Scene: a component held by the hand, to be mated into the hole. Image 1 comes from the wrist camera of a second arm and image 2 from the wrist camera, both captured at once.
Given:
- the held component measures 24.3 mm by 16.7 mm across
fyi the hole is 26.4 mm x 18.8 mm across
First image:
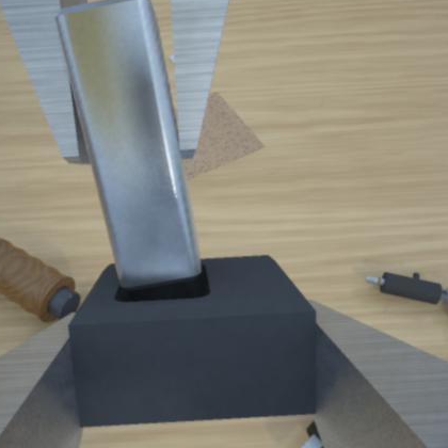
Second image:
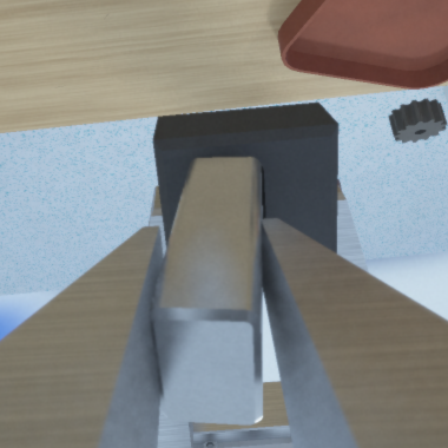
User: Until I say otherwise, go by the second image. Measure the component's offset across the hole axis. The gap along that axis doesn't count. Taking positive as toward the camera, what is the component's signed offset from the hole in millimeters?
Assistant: +4.0 mm
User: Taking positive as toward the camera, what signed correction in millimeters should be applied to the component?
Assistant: -4.0 mm
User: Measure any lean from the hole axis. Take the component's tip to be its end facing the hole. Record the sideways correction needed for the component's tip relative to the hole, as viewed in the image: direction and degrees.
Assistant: Left, 8°
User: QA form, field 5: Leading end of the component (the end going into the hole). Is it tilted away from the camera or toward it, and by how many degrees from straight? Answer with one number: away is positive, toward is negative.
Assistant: -4°
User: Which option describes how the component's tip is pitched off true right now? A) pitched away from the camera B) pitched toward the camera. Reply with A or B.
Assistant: B
